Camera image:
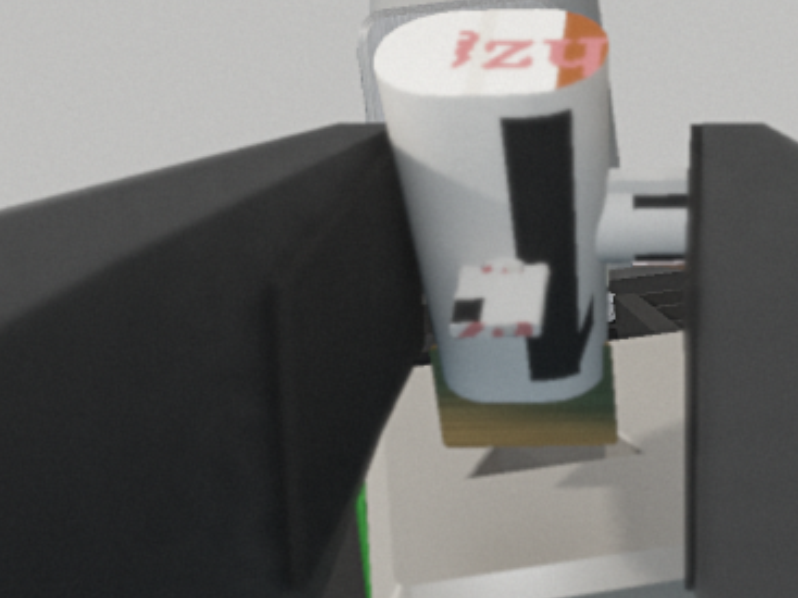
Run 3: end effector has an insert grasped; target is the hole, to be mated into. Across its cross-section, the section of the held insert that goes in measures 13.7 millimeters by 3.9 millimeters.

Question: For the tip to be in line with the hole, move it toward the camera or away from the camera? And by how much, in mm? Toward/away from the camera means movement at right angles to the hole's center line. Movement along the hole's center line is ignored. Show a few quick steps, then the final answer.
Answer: Tip at [533, 430], hole at [554, 447]
Gap along the axis ≈ 6.2 mm
Pushed straight in, it lands at [538, 491]
Its miss has a component of 42.6 px toward the camera
Scale that way ≈ 7.88 px/mm
Offset = 42.6 / 7.88 = 5.4 mm
So: away, 5.4 mm
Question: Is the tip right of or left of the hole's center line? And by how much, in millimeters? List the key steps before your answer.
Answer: Tip at [533, 430], hole at [554, 447]
Gap along the axis ≈ 6.2 mm
Pushed straight in, it lands at [538, 491]
Its miss has a component of 19.8 px left
Scale that way ≈ 12.27 px/mm
Offset = 19.8 / 12.27 = 1.6 mm
So: left, 1.6 mm
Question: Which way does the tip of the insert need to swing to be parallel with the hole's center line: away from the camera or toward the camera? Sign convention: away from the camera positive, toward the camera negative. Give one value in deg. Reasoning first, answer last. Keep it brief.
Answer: If it were straight, the insert would be seen about 52° from end-on
It's seen about 49° from end-on
Its rear end leans 52 - 49 = 3° toward the camera, so its tip points away from the camera
So: -3
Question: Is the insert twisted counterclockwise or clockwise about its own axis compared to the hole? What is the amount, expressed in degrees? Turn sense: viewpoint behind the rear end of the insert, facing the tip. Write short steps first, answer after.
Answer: Across its tip, its midline runs from [453, 432] to [612, 429]
Matched to the hole, that would run from [453, 443] to [612, 418]
So it's rolled about 12° clockwise
So: clockwise, 12 deg
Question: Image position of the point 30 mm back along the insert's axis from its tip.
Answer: [497, 102]
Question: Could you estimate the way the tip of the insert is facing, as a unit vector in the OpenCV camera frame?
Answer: [0.03, 0.83, 0.55]
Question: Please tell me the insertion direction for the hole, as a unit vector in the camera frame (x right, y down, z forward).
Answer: [0.02, 0.86, 0.51]
